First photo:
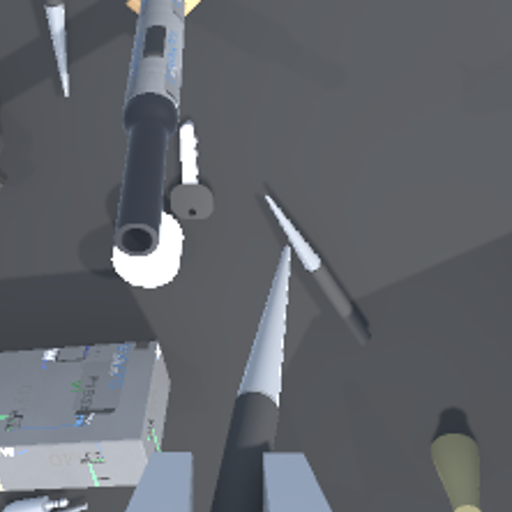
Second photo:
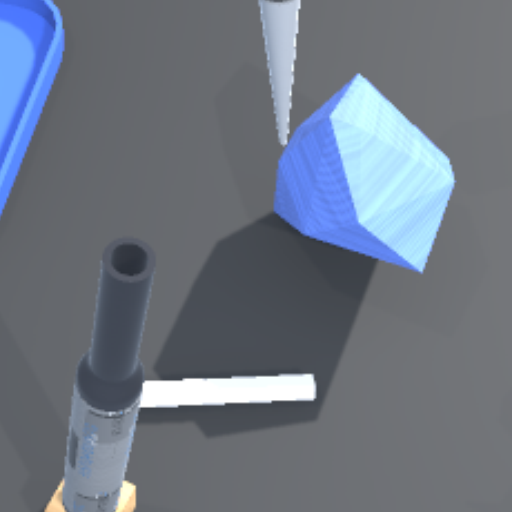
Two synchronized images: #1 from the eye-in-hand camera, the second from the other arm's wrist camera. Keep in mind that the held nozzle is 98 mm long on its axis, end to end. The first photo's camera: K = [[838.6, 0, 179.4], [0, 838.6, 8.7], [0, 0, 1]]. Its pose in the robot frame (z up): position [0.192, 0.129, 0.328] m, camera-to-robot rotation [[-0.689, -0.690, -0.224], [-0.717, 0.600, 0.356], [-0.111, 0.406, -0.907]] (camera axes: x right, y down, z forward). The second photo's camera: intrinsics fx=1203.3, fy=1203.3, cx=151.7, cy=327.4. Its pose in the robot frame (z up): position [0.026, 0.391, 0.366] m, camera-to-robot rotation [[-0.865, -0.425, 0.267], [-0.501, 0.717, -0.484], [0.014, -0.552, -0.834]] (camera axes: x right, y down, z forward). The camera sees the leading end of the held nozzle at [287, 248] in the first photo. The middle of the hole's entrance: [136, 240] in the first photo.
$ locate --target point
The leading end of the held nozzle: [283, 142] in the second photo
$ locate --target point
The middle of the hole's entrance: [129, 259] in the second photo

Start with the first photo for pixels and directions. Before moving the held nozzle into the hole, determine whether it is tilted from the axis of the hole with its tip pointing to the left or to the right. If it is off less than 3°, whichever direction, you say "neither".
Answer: Right

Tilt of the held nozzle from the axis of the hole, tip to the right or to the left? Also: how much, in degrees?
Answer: 12° right

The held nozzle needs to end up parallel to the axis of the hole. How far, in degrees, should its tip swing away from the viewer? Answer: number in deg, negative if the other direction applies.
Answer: -3

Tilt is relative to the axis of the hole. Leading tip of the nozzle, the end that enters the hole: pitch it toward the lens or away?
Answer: Toward the lens

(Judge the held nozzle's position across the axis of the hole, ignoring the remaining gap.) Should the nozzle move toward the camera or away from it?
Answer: away

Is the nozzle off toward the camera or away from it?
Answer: toward
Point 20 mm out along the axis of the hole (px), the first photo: [130, 298]
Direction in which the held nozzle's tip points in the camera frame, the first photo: [0.24, -0.41, 0.88]
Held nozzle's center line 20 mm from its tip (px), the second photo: [281, 81]
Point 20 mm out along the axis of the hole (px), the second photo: [138, 205]
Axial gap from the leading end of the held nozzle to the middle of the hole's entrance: 15.9 mm
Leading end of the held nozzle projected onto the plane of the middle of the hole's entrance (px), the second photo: [269, 185]
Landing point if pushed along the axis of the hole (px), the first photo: [282, 204]

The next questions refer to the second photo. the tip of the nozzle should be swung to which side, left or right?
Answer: left
